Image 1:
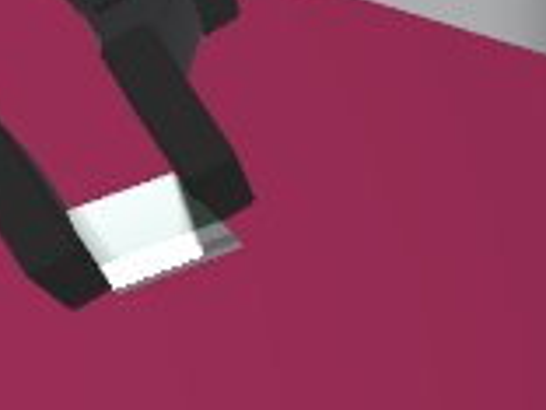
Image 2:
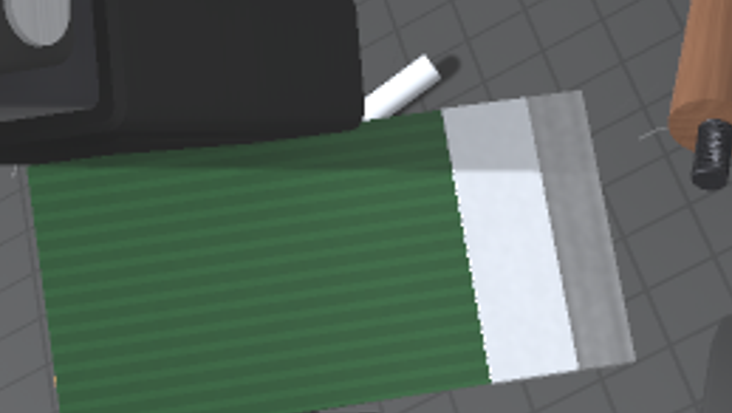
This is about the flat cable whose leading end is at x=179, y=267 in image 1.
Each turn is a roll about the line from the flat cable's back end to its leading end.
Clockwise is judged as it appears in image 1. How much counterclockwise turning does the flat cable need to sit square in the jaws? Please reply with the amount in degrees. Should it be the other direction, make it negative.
12
